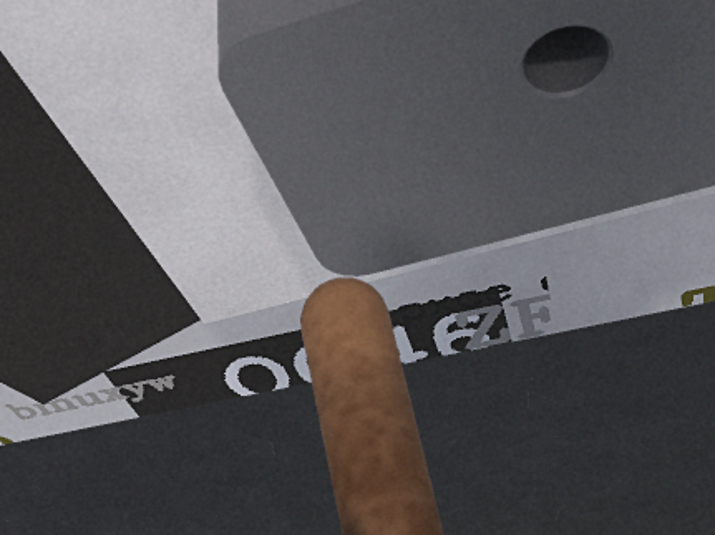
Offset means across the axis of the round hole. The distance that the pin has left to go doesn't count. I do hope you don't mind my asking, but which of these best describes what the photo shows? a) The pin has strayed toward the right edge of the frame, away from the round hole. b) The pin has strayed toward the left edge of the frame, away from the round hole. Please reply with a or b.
b
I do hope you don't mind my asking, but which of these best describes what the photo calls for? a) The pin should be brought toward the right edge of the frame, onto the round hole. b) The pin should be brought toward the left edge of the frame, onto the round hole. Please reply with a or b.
a
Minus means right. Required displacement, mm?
-26.4 mm
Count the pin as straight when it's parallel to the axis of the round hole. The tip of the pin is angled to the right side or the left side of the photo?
It is angled to the left side.
